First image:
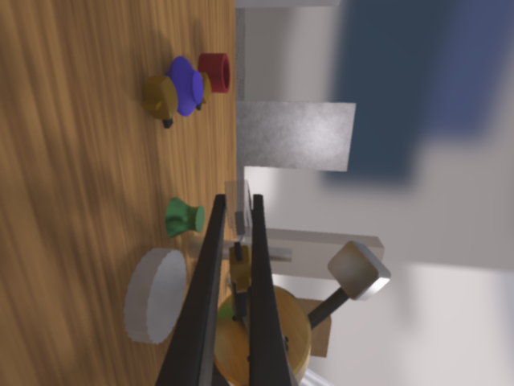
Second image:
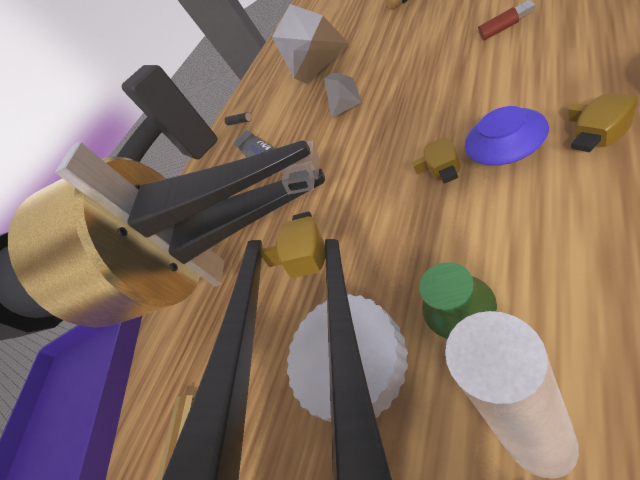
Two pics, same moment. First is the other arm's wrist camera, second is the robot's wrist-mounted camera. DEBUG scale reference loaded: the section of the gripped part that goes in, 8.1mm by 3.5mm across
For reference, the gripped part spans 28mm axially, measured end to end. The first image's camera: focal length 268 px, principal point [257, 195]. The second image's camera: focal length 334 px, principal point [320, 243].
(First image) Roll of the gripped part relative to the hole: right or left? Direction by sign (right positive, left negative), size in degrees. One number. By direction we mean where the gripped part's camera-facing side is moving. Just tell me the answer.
-2
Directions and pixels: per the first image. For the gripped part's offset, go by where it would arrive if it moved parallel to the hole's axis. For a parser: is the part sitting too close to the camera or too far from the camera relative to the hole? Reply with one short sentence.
It is too far from the camera.
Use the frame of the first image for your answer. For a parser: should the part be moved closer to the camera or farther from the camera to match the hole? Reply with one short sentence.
It should be moved closer to the camera.
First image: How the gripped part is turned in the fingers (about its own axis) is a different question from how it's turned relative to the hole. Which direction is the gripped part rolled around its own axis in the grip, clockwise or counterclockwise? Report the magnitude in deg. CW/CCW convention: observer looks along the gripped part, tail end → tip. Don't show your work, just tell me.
Counterclockwise, 18°
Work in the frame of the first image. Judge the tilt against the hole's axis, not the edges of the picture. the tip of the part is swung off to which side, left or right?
left
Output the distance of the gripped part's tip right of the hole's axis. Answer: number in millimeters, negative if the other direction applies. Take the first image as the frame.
-2.4
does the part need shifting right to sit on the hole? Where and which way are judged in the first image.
yes
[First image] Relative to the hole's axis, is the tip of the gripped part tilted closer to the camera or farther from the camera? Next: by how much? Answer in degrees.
Closer, 5°
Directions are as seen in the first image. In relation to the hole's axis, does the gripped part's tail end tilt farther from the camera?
Yes
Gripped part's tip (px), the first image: [237, 247]
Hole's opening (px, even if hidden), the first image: [240, 228]
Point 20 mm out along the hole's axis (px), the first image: [242, 253]
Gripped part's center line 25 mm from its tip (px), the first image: [243, 271]
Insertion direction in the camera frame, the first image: [-0.02, -0.78, -0.63]
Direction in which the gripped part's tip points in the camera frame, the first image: [-0.10, -0.71, -0.69]
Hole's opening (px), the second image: [298, 186]
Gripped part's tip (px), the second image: [302, 216]
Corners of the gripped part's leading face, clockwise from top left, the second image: [292, 215], [309, 211], [312, 216], [295, 220]
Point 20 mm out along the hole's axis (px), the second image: [294, 219]
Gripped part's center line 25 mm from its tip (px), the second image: [301, 260]
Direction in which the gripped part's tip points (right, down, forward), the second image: [-0.02, -0.73, 0.69]
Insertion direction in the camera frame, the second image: [0.03, -0.80, 0.60]
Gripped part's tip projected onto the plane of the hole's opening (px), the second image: [304, 188]
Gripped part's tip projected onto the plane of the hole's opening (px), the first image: [235, 225]
